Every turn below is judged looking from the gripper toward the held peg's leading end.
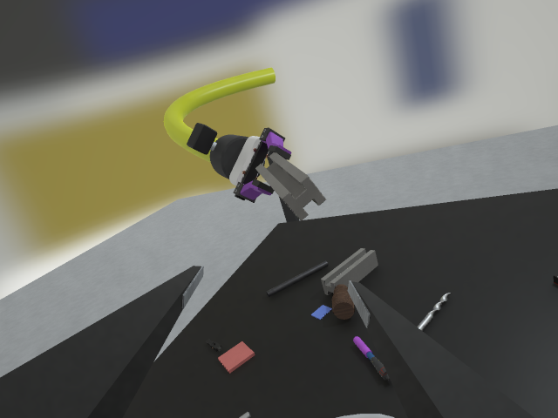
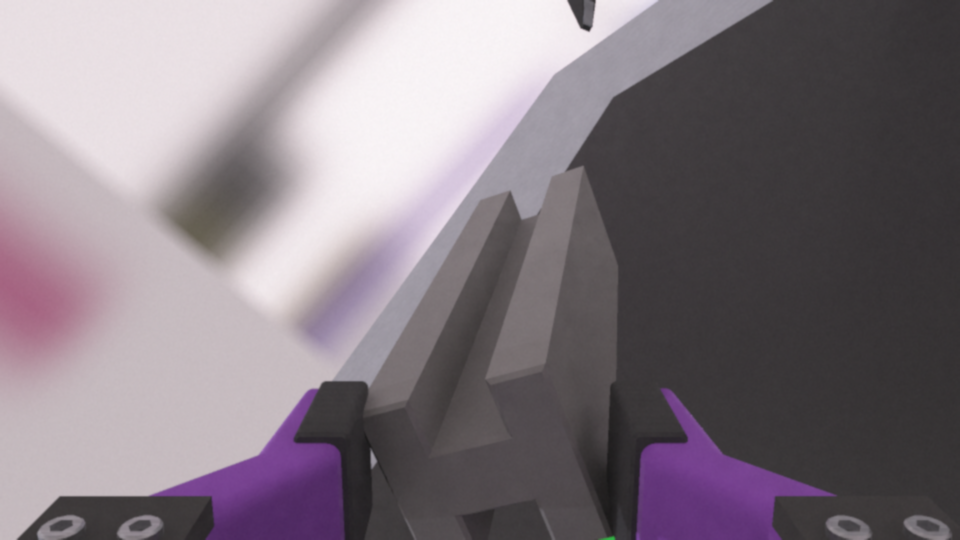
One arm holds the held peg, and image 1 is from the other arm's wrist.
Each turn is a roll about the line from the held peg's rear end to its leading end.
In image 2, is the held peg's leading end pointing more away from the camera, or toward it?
Away
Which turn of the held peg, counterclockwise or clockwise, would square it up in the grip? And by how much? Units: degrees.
21° clockwise
